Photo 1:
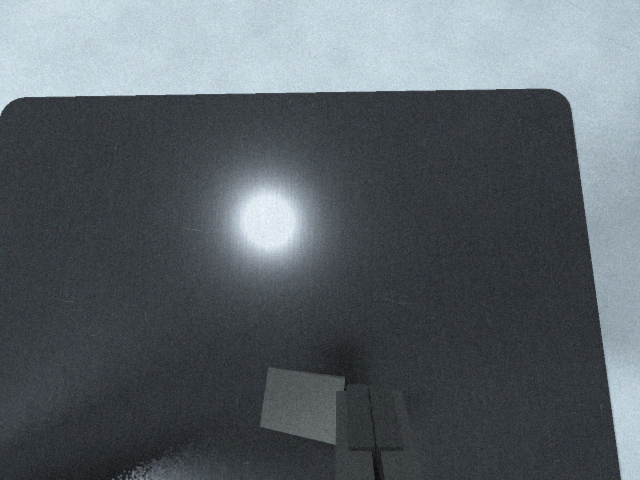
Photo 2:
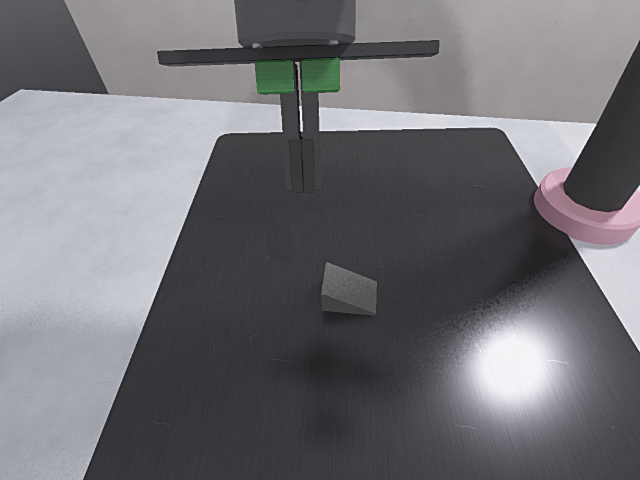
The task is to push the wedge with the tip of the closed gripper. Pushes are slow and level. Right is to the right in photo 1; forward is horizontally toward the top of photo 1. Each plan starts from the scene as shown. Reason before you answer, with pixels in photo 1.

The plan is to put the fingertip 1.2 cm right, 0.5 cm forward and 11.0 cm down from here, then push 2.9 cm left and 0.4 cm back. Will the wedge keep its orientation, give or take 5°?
Center of mass: [312, 404]
Path: [379, 376] to [324, 384]
Looking along the push, its line passes 0.9 cm right of the center of mass.
Pushing on the right turns it counterclockwise.
Answer: No

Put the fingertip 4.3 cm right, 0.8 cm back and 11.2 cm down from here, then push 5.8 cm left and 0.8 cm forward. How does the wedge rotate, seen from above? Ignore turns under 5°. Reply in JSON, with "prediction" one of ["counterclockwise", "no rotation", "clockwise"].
Center of mass: [312, 404]
Path: [438, 403] to [327, 386]
Looking along the push, its line passes 1.0 cm right of the center of mass.
Pushing on the right turns it counterclockwise.
Answer: {"prediction": "counterclockwise"}
